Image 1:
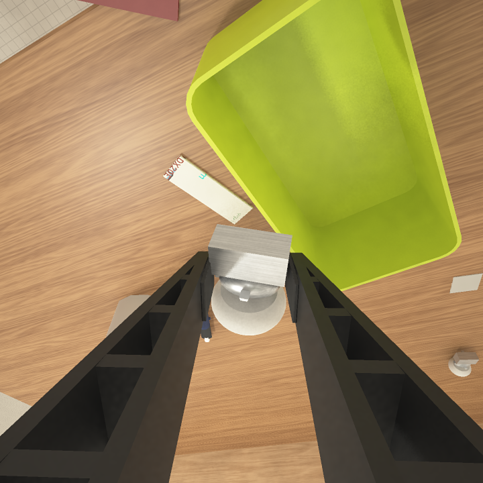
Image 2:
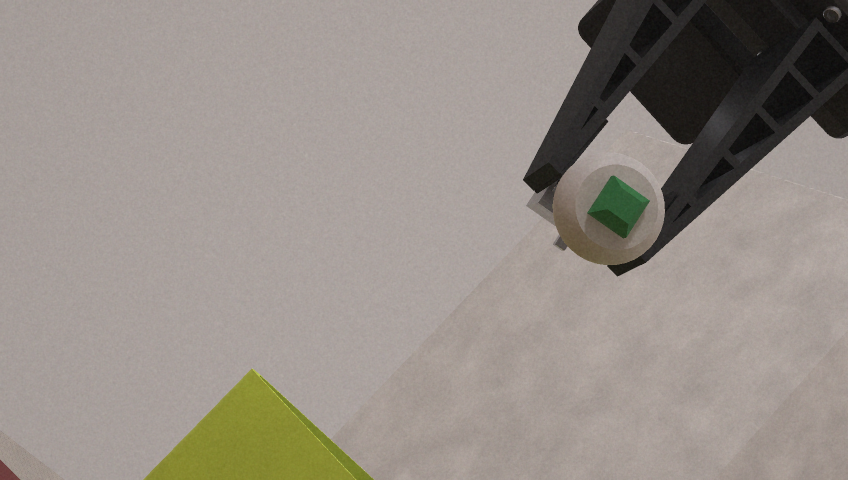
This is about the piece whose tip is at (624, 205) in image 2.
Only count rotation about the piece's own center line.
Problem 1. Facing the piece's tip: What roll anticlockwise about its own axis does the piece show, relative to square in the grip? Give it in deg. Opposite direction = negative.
+11
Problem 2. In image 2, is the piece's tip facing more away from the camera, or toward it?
Toward
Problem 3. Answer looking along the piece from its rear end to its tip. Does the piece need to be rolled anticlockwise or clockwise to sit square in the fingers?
Anticlockwise
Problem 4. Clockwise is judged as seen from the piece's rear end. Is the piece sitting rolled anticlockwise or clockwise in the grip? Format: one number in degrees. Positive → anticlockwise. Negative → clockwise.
-11
